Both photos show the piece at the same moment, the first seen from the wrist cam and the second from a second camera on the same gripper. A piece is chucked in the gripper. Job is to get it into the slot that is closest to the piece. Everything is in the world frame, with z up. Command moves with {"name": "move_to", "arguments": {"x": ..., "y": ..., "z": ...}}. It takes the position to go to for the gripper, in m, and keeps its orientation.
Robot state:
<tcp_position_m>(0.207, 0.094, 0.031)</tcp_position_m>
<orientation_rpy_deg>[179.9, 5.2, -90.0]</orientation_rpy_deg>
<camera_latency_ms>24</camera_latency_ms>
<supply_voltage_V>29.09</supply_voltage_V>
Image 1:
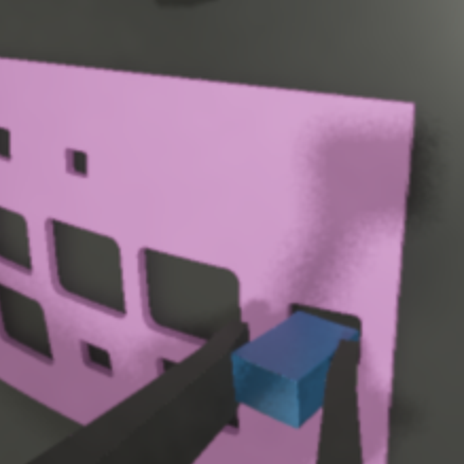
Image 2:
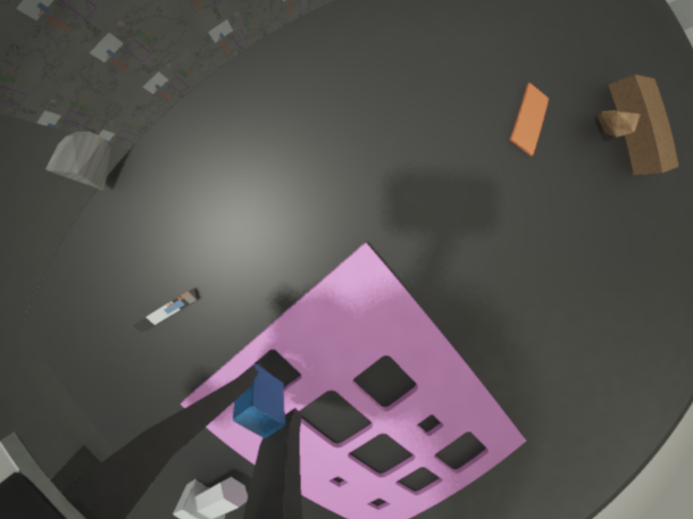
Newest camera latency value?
24 ms
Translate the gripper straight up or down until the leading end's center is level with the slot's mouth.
{"name": "move_to", "arguments": {"x": 0.207, "y": 0.094, "z": 0.019}}
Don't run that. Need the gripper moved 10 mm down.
{"name": "move_to", "arguments": {"x": 0.207, "y": 0.094, "z": 0.021}}
